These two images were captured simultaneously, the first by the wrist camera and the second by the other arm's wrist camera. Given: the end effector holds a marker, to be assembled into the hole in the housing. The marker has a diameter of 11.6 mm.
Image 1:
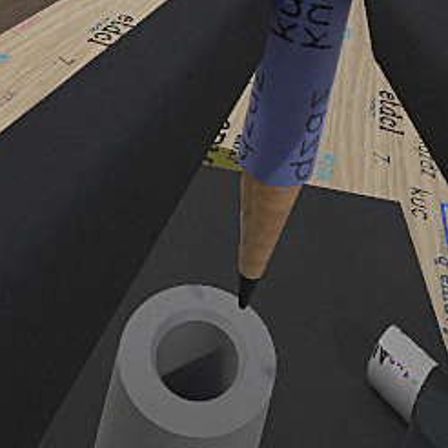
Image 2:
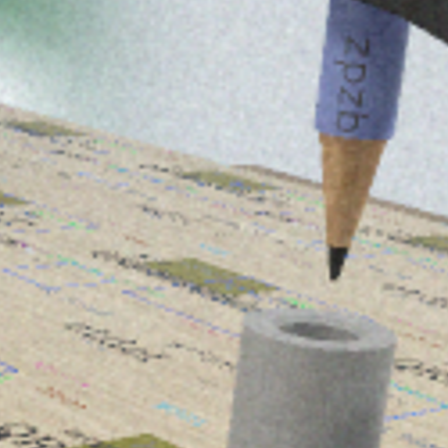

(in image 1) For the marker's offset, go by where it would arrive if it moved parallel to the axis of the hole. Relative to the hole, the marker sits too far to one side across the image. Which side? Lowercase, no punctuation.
right
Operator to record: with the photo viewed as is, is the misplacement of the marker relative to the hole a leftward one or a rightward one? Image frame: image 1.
Rightward
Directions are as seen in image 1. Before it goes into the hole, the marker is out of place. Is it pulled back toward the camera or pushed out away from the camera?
Pushed out
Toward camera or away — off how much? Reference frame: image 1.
2.2 mm away from the camera.
